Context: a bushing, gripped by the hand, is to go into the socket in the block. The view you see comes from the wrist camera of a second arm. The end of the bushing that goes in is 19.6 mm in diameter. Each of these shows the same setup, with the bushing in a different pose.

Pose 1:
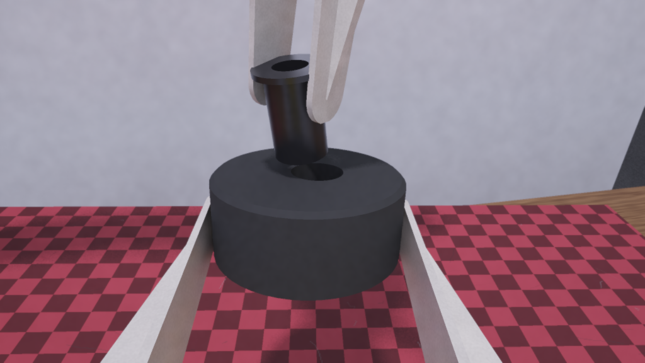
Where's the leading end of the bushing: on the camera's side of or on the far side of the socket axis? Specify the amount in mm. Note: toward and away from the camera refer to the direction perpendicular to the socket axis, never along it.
1.0 mm to the camera's side
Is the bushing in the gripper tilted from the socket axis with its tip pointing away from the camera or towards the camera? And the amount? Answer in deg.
10.6° away
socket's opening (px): (317, 171)
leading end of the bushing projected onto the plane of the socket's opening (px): (301, 172)

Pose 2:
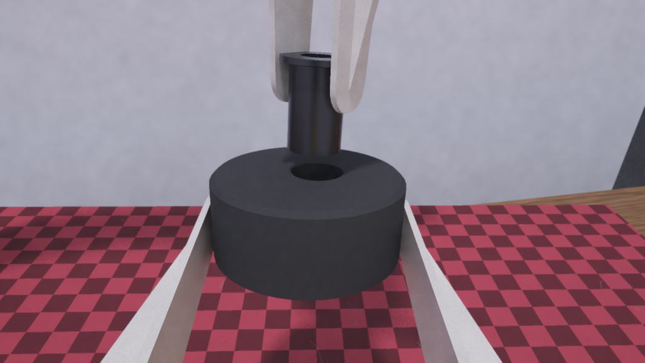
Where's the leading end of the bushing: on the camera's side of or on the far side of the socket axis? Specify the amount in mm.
2.5 mm to the camera's side
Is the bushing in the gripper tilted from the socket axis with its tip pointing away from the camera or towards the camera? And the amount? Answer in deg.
1.2° away
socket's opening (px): (317, 171)
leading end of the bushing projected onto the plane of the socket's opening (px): (313, 173)

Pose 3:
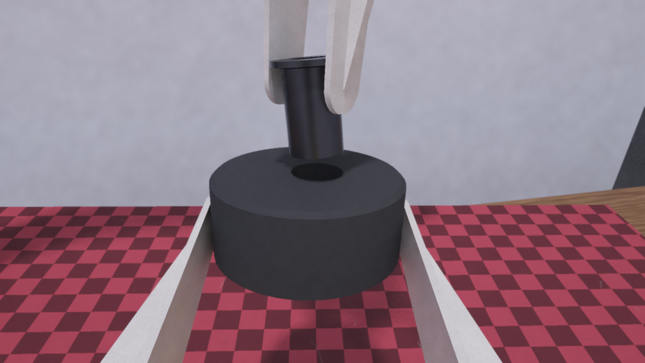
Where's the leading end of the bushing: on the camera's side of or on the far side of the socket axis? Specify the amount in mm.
5.4 mm to the camera's side
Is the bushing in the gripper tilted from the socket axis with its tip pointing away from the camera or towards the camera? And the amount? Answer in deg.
2.0° towards
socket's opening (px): (317, 171)
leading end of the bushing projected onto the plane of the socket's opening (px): (315, 176)
